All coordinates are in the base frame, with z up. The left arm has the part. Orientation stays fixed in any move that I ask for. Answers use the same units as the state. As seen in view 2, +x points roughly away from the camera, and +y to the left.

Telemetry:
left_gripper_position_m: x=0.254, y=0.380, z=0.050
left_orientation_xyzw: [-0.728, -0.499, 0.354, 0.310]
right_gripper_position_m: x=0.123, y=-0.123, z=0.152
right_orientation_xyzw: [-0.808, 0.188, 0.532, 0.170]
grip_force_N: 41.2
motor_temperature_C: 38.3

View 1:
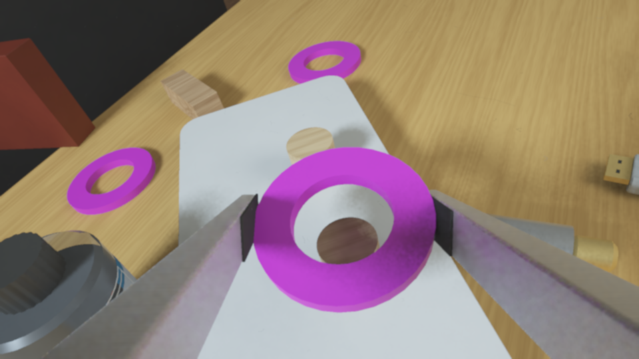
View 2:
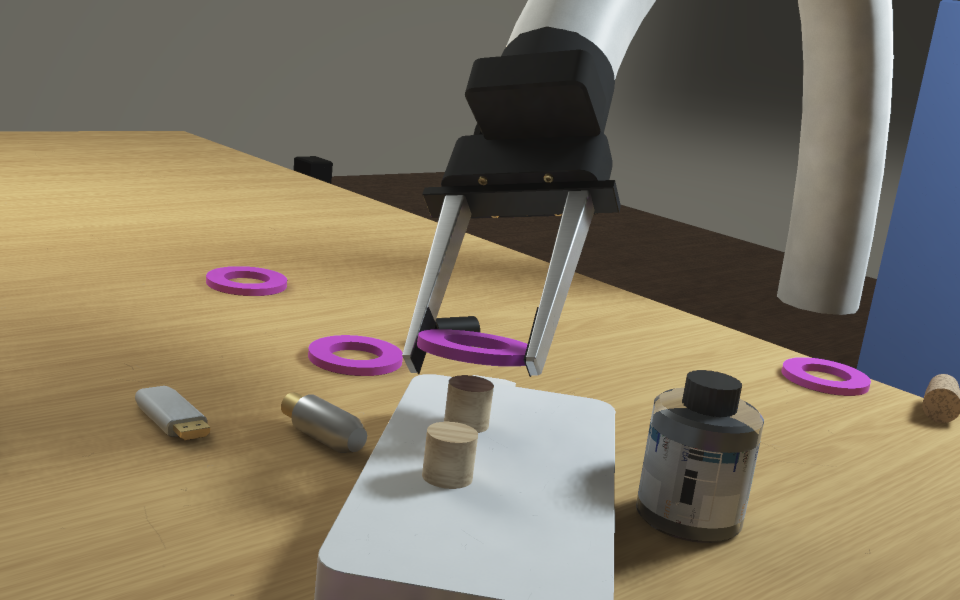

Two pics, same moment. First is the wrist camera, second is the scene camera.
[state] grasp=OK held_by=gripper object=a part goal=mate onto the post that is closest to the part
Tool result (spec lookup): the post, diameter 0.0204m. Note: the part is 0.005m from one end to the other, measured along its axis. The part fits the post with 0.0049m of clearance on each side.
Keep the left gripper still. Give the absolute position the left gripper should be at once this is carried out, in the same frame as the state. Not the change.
x=0.254, y=0.380, z=0.050
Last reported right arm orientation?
[-0.808, 0.188, 0.532, 0.170]
